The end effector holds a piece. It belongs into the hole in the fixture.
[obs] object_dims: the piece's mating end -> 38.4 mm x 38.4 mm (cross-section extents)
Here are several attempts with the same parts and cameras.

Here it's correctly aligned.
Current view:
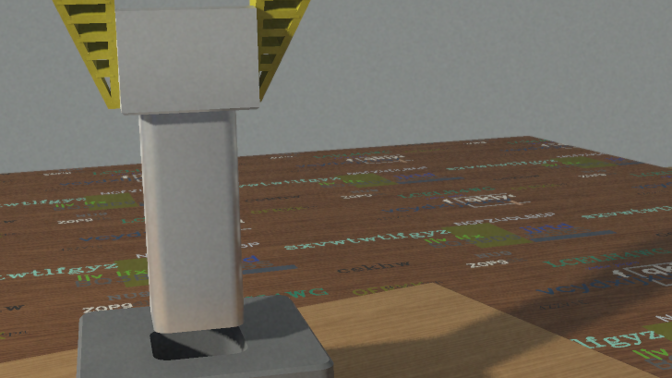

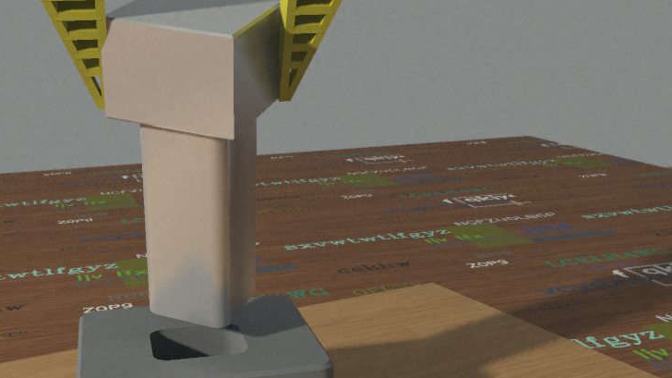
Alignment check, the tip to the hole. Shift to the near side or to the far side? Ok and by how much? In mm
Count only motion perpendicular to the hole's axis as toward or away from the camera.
10 mm to the near side
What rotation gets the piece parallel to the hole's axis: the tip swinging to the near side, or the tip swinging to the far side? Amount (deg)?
15.9° to the near side
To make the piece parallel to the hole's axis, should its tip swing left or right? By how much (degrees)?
1.2° right

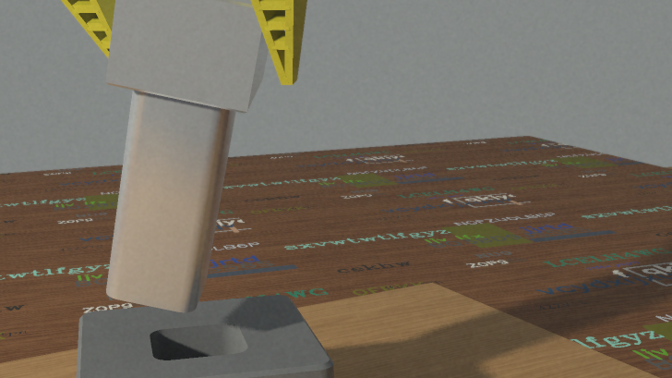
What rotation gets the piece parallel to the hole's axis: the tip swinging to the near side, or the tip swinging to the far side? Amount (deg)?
11.6° to the near side
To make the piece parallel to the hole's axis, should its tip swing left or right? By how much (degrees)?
10.9° right

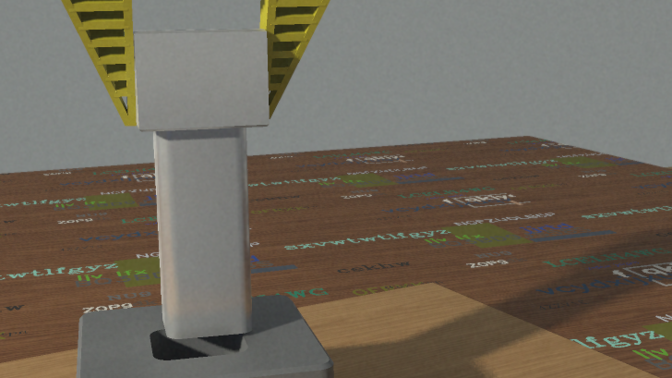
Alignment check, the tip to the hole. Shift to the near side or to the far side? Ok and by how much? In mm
18 mm to the near side
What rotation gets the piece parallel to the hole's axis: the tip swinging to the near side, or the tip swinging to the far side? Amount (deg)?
0.8° to the far side
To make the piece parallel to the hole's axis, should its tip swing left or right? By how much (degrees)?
0.4° right

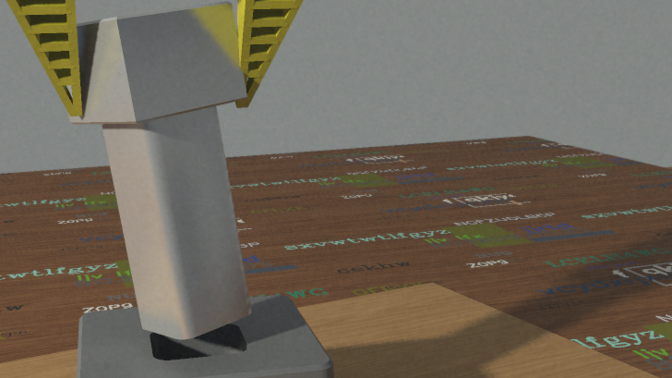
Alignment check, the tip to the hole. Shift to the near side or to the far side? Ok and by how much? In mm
0 mm
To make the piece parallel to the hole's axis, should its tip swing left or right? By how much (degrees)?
7.2° left

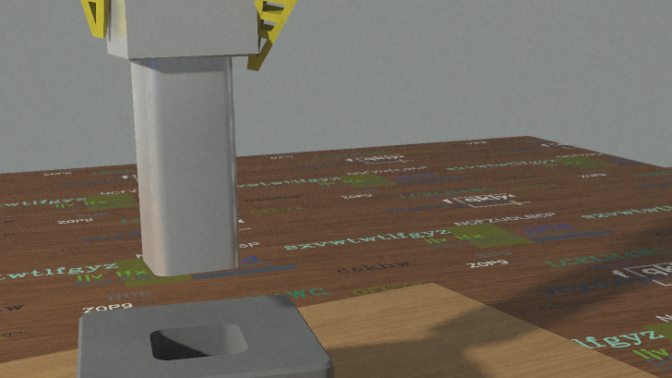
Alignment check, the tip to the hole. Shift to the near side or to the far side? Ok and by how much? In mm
17 mm to the near side
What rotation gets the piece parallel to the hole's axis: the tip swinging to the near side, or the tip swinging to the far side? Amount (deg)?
0.0°
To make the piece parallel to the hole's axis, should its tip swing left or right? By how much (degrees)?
0.0°

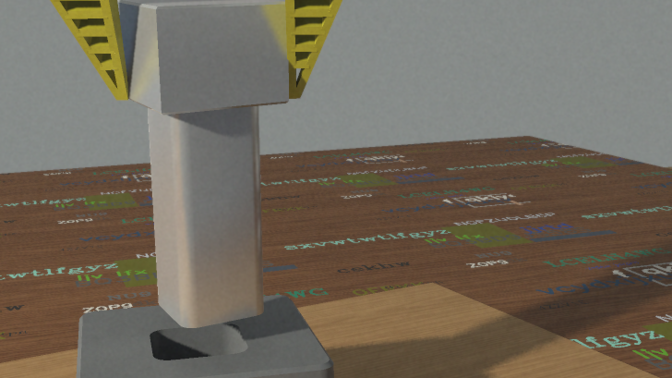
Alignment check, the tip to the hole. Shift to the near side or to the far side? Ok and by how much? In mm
3 mm to the near side
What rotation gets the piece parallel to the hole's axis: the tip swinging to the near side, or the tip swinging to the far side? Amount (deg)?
3.9° to the near side
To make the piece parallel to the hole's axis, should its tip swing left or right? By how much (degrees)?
0.3° right

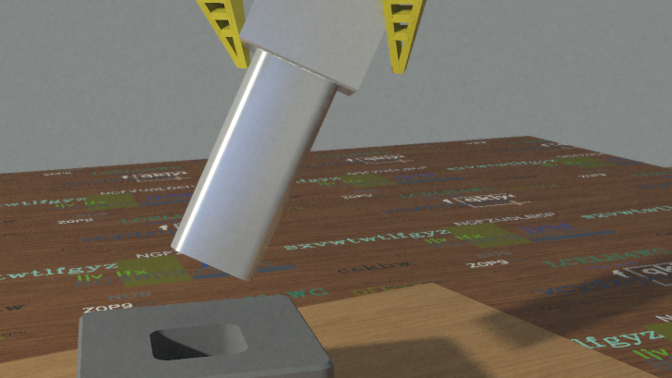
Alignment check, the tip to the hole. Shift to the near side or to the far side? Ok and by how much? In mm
12 mm to the near side
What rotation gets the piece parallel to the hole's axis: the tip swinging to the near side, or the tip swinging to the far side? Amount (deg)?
4.4° to the far side
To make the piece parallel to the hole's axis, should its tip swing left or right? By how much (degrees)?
26.1° right
